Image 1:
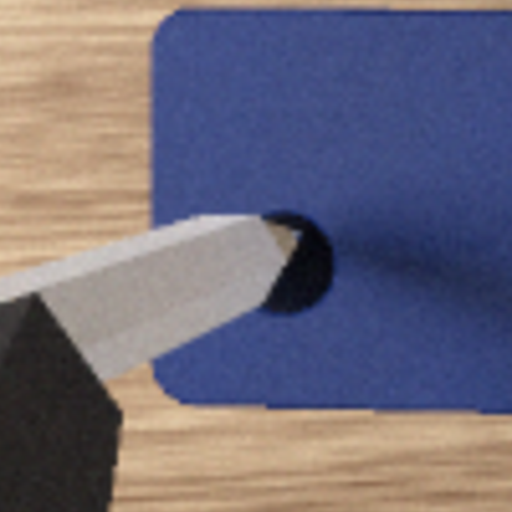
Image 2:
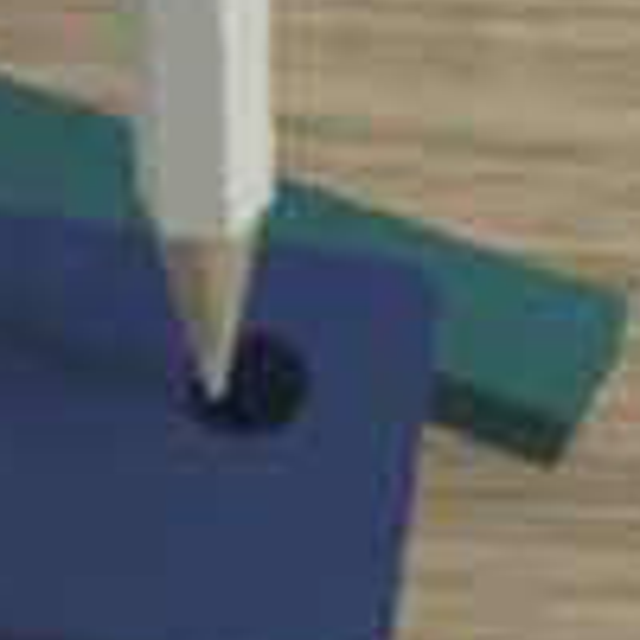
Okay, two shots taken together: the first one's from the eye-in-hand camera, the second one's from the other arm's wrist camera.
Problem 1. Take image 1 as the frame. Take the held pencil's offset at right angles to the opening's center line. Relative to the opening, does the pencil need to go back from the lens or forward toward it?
Back from the lens, 2 mm.
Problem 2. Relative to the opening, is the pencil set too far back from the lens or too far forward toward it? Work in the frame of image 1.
Too far forward toward the lens, 2 mm.
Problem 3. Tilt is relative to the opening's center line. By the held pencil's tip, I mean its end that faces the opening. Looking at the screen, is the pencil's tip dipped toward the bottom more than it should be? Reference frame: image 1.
No
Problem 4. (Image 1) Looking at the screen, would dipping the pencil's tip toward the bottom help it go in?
Yes
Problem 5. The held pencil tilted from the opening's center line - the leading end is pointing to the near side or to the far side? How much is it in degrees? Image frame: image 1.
Far side, 4 degrees
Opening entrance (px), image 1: [284, 263]
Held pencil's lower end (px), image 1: [295, 234]
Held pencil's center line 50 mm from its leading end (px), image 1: [93, 315]
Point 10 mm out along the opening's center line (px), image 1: [244, 271]
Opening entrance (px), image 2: [243, 379]
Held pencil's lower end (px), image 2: [214, 391]
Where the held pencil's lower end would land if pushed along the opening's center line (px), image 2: [213, 407]
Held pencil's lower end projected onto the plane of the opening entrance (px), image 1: [302, 233]
